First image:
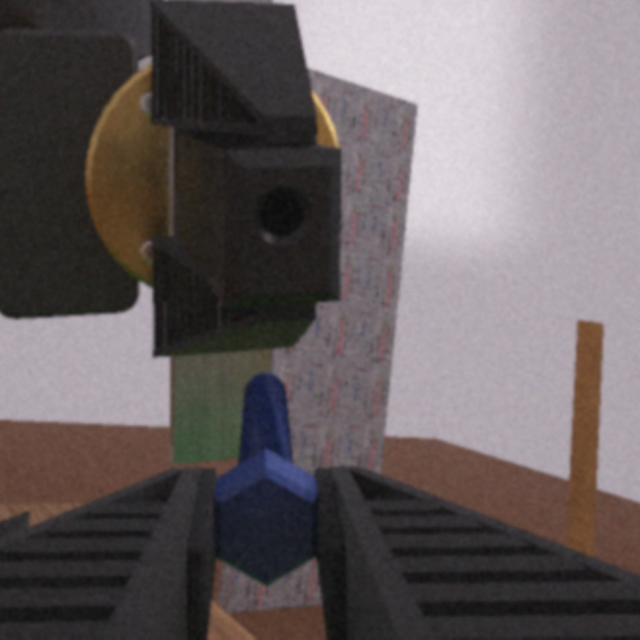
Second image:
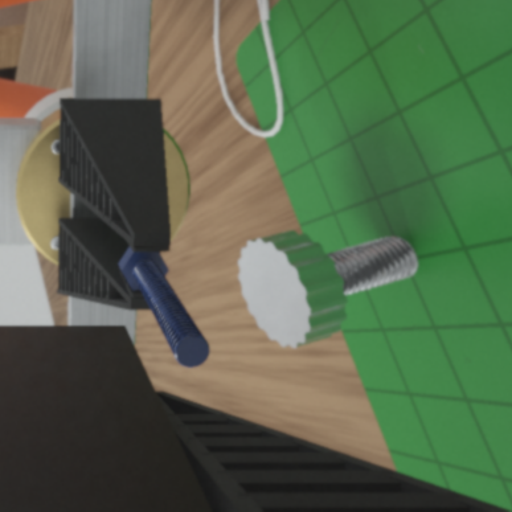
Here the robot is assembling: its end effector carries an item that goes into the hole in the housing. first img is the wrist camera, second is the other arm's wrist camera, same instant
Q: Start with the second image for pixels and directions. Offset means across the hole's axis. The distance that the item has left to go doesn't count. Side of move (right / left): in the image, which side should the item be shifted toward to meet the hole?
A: Left
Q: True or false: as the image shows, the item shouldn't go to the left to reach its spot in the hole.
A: False
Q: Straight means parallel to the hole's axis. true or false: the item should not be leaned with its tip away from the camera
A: true
